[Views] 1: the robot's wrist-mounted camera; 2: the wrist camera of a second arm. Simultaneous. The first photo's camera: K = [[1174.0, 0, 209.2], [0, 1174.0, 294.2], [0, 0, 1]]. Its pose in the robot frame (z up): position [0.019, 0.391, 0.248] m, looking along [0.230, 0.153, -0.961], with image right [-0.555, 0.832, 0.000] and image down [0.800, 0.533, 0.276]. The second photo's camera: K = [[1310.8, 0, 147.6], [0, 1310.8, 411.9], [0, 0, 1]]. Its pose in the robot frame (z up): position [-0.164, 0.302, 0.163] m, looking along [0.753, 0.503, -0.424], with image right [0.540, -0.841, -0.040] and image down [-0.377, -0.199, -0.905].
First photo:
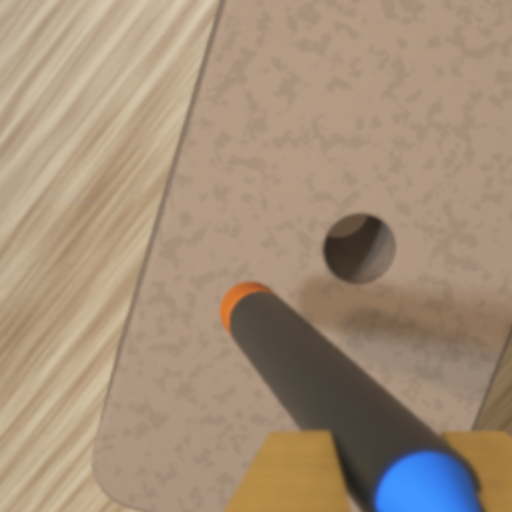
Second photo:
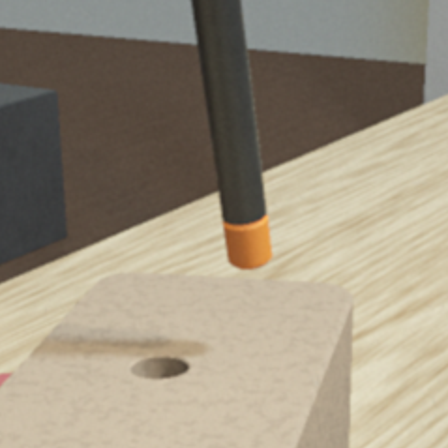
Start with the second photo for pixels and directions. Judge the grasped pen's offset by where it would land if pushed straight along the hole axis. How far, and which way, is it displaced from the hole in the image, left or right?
19 mm right

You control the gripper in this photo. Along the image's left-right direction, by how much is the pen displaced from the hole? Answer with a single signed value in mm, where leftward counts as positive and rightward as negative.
-19 mm

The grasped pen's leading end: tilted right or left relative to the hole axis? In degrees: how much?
Right, 6.7°

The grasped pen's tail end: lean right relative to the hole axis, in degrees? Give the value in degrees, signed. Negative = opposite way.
-6.7

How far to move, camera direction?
5 mm toward the camera.

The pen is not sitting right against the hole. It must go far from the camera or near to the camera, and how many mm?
Near to the camera, by 5 mm.

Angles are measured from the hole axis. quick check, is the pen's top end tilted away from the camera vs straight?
no

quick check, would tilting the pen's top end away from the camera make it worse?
no
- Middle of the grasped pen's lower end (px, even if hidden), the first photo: x=248, y=310
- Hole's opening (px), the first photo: x=360, y=249
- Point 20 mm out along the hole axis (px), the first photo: x=376, y=281
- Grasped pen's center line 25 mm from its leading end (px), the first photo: x=278, y=342
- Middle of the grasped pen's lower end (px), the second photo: x=250, y=261
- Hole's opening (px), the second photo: x=159, y=366
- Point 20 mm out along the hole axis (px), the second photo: x=155, y=274
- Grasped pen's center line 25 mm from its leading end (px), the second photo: x=235, y=145
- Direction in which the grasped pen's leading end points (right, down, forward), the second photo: [0.16, 0.83, 0.53]
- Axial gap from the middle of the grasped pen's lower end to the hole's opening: 20 mm
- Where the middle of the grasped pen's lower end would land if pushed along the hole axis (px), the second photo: x=251, y=354
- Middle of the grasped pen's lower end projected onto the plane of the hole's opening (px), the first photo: x=244, y=275

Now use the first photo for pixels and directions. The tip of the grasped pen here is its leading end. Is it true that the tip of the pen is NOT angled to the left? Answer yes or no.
no

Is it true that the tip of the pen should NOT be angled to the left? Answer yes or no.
yes

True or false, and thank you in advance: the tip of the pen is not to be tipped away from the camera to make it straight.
True

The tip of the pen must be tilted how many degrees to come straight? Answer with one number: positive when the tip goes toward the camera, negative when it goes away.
+4.6°
